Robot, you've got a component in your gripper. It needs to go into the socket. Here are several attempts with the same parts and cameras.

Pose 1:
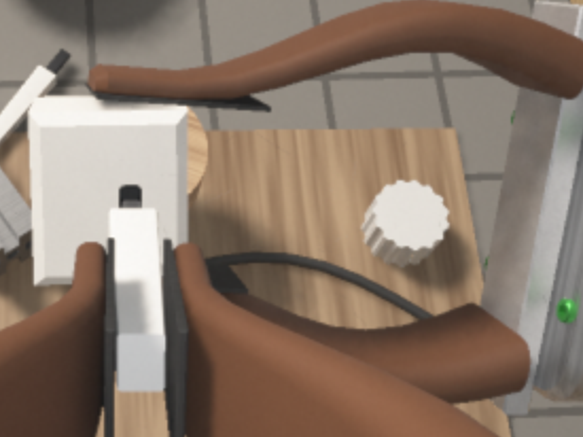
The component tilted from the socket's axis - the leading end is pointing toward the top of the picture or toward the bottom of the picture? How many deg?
0°
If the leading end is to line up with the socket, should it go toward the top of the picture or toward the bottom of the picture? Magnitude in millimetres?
0.0 mm
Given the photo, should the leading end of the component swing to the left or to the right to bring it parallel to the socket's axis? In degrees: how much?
0°
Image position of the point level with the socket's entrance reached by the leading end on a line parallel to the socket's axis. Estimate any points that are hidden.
(130, 201)

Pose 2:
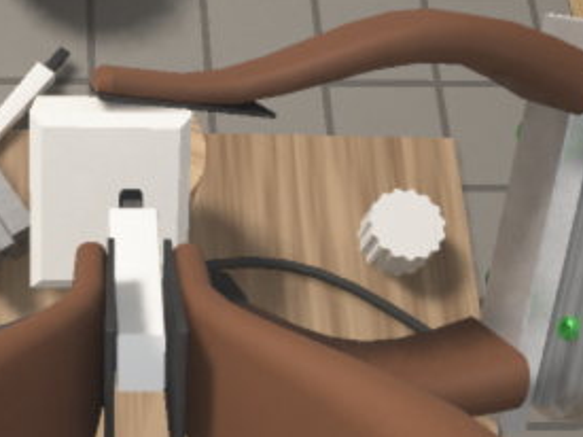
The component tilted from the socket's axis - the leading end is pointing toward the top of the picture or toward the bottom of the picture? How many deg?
0°
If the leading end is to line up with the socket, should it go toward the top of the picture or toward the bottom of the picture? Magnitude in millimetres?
0.0 mm
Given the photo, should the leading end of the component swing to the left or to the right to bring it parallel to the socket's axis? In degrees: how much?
0°
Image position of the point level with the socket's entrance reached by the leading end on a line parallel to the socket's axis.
(130, 205)

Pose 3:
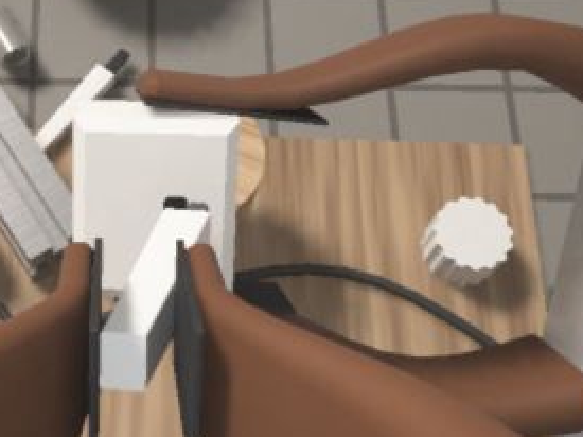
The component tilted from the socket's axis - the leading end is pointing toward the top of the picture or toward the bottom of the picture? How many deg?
0°
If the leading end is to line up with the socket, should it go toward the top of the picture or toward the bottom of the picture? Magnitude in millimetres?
0.0 mm
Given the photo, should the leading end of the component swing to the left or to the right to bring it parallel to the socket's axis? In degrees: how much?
left, 8°
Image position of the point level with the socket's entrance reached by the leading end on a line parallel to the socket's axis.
(198, 214)

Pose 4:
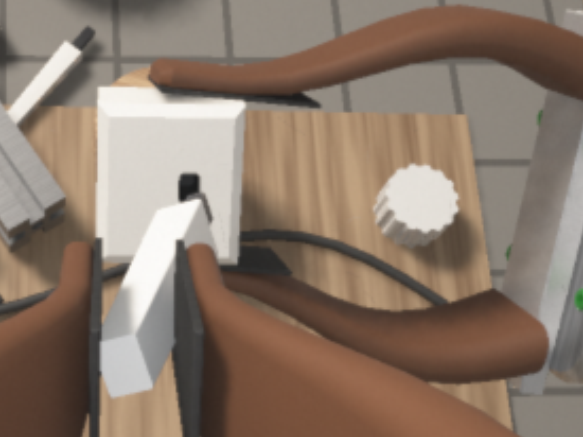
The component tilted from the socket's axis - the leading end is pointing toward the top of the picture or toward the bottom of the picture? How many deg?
0°
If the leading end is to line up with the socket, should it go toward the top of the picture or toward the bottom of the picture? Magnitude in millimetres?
down, 3.8 mm
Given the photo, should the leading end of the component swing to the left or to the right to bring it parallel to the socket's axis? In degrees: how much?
left, 12°
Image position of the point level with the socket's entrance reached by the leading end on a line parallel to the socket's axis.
(189, 170)

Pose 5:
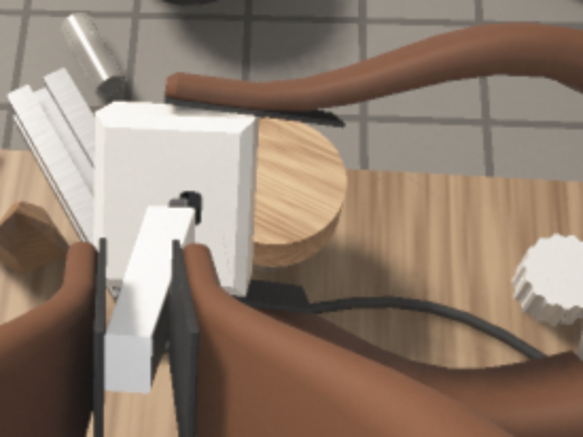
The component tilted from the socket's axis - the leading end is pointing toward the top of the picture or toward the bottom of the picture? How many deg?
up, 3°
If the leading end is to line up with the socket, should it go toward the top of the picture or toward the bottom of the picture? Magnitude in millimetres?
down, 0.9 mm
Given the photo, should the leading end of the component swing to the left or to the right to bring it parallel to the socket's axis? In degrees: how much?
right, 2°
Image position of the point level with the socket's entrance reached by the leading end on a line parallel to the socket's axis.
(185, 203)

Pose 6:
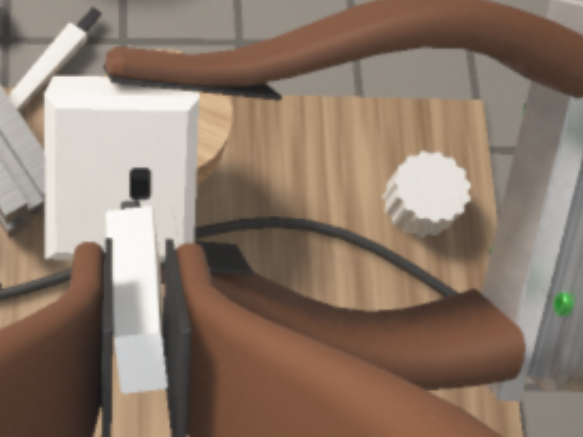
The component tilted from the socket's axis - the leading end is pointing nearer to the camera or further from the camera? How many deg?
further, 3°
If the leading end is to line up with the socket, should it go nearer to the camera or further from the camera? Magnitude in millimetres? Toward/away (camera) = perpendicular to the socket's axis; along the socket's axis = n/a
nearer, 0.8 mm
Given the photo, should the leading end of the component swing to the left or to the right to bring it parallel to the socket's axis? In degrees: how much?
right, 2°
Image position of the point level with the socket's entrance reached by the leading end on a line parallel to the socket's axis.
(133, 187)

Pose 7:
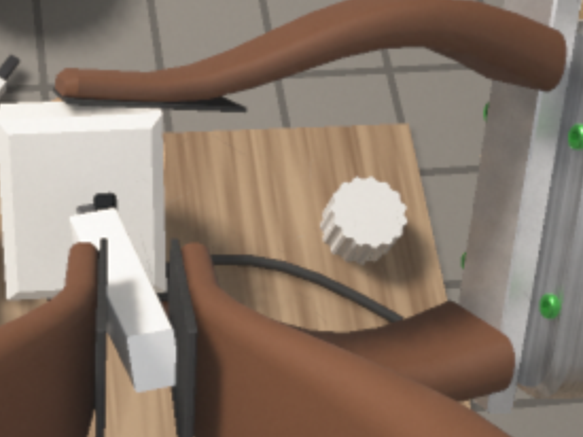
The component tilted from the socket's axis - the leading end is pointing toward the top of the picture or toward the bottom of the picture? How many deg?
0°
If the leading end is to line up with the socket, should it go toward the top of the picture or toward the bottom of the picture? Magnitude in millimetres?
up, 1.0 mm
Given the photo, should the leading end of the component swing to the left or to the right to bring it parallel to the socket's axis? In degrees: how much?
right, 5°
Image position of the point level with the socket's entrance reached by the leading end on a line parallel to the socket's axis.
(86, 216)

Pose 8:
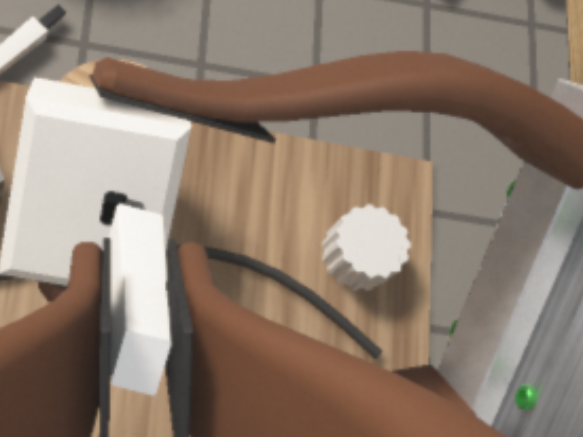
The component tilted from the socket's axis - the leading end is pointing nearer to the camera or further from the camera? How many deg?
further, 3°
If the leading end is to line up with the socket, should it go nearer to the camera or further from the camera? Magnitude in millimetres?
nearer, 0.7 mm
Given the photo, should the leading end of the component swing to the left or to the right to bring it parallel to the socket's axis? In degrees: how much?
right, 1°
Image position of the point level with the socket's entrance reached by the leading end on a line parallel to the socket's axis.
(131, 213)
